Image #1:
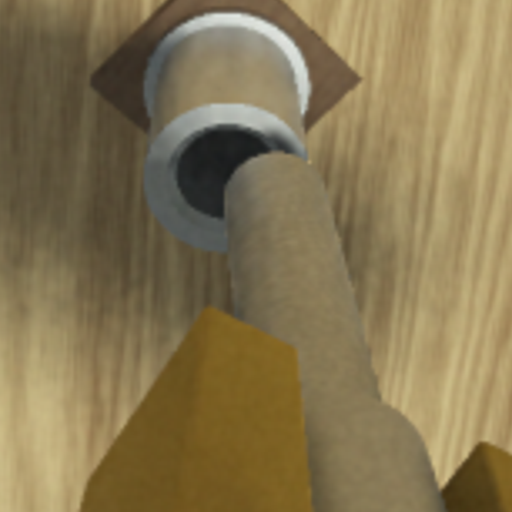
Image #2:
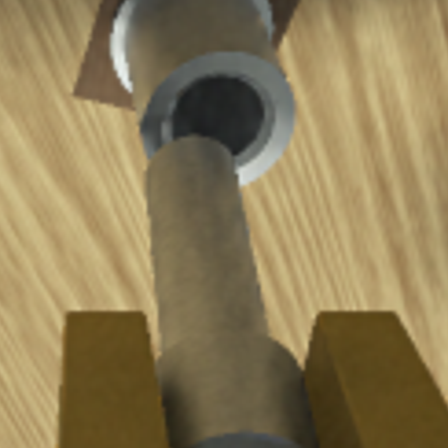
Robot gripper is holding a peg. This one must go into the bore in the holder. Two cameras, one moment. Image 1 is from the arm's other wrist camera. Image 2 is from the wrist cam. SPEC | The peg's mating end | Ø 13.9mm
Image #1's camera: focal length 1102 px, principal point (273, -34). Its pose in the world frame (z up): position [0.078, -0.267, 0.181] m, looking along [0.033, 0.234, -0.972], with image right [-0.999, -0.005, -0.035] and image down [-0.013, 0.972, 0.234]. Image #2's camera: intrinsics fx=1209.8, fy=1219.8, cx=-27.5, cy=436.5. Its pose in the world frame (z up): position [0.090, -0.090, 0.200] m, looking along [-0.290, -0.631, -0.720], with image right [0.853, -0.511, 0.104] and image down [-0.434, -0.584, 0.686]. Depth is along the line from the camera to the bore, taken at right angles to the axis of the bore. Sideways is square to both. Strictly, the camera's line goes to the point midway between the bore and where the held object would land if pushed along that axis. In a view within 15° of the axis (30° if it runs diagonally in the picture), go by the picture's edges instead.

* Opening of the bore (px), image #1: (227, 179)
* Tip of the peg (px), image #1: (274, 198)
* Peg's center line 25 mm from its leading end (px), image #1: (295, 312)
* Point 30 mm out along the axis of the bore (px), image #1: (227, 305)
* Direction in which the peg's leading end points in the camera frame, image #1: [-0.09, -0.32, 0.94]
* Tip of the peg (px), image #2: (190, 176)
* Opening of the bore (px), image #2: (218, 124)
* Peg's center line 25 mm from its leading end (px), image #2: (204, 272)
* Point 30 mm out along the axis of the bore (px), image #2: (251, 231)
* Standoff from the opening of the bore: 8 mm
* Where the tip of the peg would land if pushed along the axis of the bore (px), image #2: (183, 150)
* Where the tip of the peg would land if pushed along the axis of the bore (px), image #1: (272, 170)
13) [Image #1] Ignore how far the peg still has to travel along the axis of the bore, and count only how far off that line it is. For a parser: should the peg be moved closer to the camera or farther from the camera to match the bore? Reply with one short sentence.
It should be moved farther from the camera.
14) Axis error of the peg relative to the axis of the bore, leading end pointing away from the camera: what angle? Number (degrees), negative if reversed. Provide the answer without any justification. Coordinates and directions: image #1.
-1
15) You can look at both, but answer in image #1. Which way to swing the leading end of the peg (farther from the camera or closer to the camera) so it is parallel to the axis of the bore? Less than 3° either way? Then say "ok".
ok
